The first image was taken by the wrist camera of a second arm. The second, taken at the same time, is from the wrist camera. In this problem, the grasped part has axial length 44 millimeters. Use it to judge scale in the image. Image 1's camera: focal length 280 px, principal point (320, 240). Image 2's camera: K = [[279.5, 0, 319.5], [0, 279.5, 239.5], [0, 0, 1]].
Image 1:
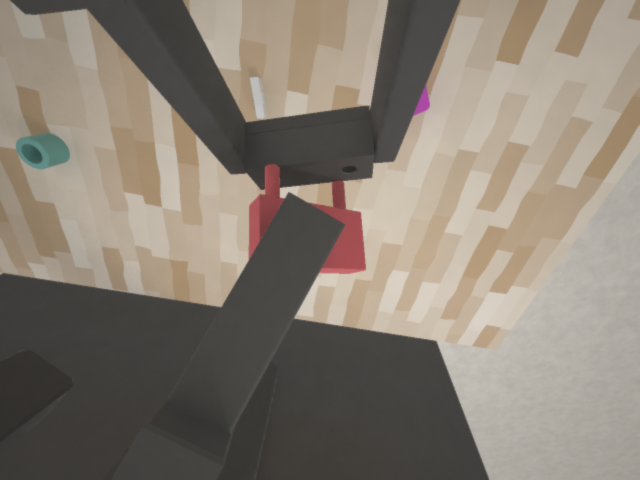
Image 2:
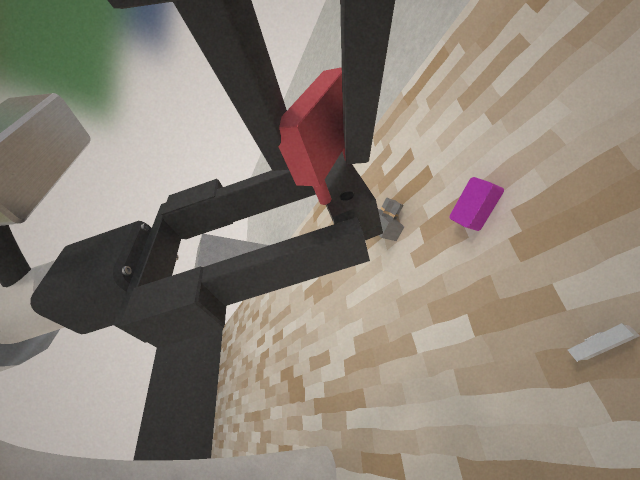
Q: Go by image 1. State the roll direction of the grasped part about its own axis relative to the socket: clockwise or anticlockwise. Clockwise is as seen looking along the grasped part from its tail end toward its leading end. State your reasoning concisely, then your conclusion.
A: Across its leading end, its midline runs from (265, 165) to (342, 183)
Matched to the socket, that would run from (265, 180) to (351, 170)
So it's rolled about 40° clockwise
=> Clockwise
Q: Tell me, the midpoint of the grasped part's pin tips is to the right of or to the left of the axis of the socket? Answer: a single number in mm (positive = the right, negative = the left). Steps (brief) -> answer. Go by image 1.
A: Leading end at (307, 175), socket at (311, 174)
Gap along the axis ≈ 0.2 mm
Pushed straight in, it lands at (307, 175)
Its miss has a component of 4.3 px to the left
Scale that way ≈ 2.21 px/mm
Offset = 4.3 / 2.21 = 1.9 mm
=> -1.9
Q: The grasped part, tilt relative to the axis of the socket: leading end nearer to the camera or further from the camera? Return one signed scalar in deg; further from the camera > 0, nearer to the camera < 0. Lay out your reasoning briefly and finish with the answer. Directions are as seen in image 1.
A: If it were straight, the grasped part would be seen about 63° from end-on
It's seen about 63° from end-on
Its tail end leans 63 - 63 = 0°
=> 0
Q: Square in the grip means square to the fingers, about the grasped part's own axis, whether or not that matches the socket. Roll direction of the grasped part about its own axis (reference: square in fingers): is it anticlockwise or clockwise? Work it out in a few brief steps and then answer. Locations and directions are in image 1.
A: Across its leading end, its midline runs from (265, 165) to (342, 183)
Square in the fingers, that would run from (262, 174) to (350, 175)
So it's rolled about 25° clockwise
=> Clockwise
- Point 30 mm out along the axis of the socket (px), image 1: (314, 238)
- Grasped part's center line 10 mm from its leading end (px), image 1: (308, 195)
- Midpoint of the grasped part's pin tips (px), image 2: (338, 179)
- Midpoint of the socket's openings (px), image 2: (337, 177)
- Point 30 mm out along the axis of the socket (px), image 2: (319, 124)
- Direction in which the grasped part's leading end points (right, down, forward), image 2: [0.30, 0.64, 0.70]
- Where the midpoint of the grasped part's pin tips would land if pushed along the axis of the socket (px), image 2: (338, 179)
